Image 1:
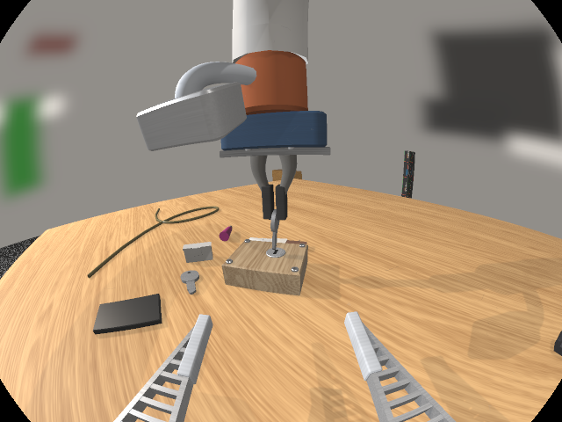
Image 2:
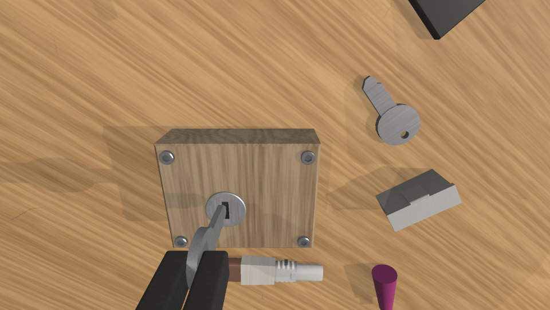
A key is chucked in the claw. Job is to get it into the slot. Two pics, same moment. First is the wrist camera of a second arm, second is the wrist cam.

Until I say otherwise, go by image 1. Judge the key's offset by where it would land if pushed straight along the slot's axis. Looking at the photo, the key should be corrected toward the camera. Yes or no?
No
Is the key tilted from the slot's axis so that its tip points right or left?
left
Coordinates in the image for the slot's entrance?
(275, 251)
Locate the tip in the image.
(274, 249)
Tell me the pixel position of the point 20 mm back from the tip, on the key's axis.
(275, 229)
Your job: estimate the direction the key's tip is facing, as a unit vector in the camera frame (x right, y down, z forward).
[-0.05, 0.95, 0.30]
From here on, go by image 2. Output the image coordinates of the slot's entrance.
(225, 210)
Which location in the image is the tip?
(223, 209)
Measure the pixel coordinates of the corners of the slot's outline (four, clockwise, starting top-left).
(221, 201), (228, 201), (229, 219), (223, 219)
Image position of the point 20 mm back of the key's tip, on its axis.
(210, 240)
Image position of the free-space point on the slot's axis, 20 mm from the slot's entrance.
(216, 239)
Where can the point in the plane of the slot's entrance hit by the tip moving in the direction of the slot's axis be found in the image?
(225, 203)
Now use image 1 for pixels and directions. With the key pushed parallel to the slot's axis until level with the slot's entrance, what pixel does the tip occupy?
(274, 253)
